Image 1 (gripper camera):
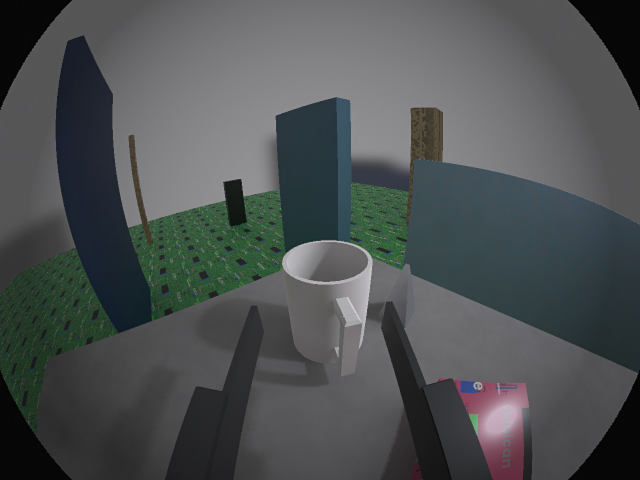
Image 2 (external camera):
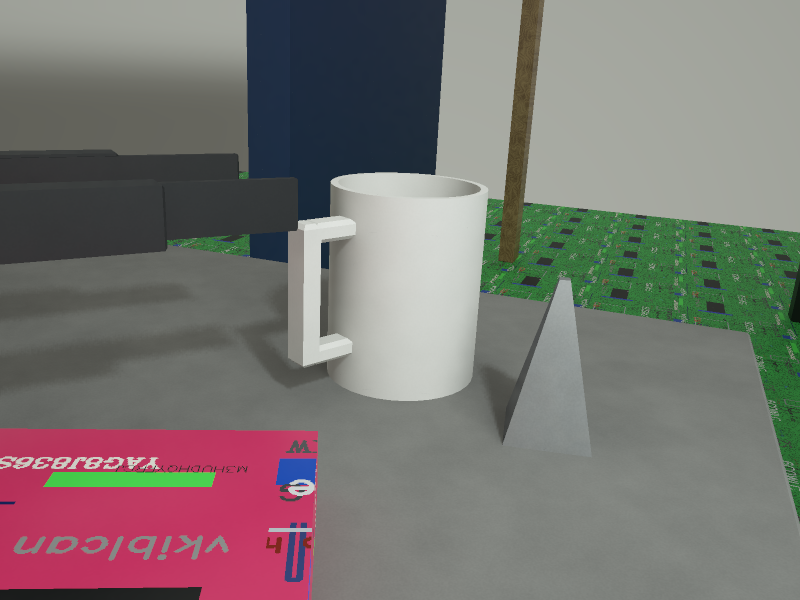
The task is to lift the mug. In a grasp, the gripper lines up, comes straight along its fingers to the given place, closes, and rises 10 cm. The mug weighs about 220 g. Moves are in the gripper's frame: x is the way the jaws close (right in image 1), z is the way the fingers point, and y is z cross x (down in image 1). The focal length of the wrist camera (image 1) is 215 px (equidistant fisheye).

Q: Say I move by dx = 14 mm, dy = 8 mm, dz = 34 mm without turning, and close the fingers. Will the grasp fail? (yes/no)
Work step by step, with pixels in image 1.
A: Open fingertips: (291, 293) and (388, 289)
Their height above the table: 88 mm
Way in: clear.
The fingers overlap it by 28 mm from their tips.
Width at the pads: 23 mm
Once gripped, the pads press on it head-on.
Weight: about 220 g
Center of mass: (329, 311)
The pads can hold that.
Answer: no

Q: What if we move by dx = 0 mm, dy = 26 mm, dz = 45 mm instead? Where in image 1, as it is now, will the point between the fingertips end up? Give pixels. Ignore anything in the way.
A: (321, 303)

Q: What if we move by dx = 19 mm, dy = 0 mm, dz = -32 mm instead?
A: (364, 362)

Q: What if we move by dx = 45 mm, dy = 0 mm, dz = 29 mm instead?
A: (386, 284)

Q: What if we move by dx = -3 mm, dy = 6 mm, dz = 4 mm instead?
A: (316, 321)
